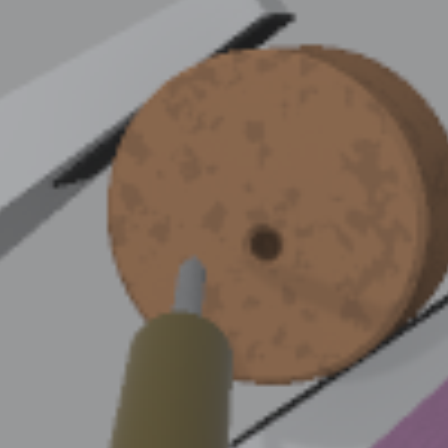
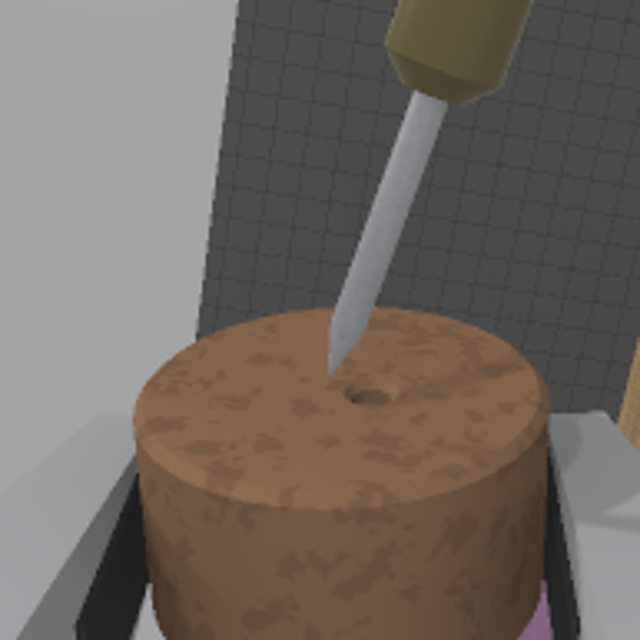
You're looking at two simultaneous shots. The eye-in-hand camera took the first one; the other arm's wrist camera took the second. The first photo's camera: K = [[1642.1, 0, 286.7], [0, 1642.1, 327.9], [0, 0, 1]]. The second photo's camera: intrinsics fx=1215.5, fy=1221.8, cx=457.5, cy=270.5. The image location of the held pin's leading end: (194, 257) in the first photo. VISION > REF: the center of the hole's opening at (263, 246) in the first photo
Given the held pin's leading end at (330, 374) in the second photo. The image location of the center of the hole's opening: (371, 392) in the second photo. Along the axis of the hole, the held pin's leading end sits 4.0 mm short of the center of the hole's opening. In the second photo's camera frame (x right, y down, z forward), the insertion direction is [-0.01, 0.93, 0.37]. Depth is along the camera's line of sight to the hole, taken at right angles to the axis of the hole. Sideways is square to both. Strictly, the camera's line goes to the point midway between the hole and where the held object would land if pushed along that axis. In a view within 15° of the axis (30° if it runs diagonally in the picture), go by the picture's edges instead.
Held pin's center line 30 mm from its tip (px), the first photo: (176, 394)
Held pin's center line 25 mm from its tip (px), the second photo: (450, 44)
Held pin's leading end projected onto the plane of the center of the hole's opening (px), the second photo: (332, 423)
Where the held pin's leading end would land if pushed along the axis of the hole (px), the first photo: (209, 251)

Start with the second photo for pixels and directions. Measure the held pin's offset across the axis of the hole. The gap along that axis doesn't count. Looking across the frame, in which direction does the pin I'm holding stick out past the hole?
To the left.

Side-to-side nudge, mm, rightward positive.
3.0 mm

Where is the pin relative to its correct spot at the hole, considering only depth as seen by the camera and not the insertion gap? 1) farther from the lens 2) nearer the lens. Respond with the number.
2

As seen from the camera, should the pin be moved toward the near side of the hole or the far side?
far

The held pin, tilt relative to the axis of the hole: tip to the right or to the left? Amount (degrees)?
Left, 21 deg

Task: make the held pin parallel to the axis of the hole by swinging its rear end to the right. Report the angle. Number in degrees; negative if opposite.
-21

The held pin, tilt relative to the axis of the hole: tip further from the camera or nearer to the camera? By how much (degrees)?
Nearer, 6 deg

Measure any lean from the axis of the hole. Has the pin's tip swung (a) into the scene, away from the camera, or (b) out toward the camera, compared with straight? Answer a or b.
b

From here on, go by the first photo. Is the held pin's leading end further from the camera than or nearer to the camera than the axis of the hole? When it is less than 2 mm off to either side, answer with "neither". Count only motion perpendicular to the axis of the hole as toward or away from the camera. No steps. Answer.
Further

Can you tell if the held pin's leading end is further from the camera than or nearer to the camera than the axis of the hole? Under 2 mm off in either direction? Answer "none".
Further

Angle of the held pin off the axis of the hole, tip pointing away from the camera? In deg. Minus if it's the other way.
12
